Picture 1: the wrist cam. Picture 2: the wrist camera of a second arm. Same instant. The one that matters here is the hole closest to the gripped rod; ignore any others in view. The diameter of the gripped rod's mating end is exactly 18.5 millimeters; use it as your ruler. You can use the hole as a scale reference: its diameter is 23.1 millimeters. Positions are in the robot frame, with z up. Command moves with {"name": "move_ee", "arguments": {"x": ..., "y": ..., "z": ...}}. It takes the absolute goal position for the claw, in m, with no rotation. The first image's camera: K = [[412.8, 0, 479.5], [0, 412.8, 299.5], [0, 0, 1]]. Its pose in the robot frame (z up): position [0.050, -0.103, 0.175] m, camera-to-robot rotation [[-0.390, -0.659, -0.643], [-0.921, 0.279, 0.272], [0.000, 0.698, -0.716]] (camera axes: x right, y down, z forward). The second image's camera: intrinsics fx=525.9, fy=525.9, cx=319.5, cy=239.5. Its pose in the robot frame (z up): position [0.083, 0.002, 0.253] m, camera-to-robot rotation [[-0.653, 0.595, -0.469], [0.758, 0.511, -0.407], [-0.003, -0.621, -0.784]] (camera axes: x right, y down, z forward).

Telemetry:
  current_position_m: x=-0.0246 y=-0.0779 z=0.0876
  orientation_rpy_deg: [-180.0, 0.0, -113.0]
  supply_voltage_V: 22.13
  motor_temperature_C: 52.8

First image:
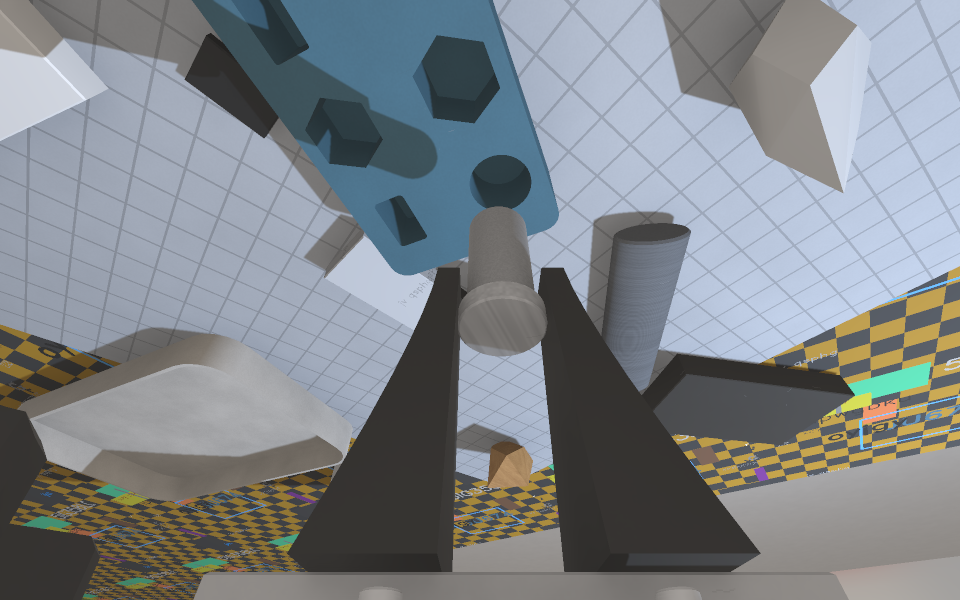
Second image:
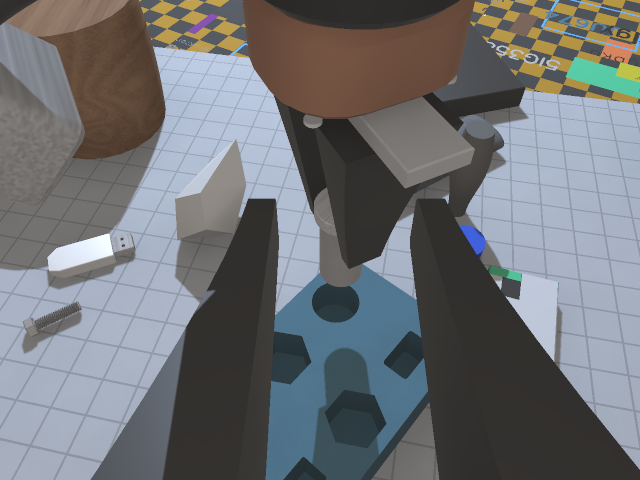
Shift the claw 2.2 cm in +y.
{"name": "move_ee", "arguments": {"x": -0.0246, "y": -0.0559, "z": 0.0876}}

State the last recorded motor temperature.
52.8 C

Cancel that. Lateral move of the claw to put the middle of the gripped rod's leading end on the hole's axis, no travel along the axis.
{"name": "move_ee", "arguments": {"x": -0.0245, "y": -0.0800, "z": 0.0876}}
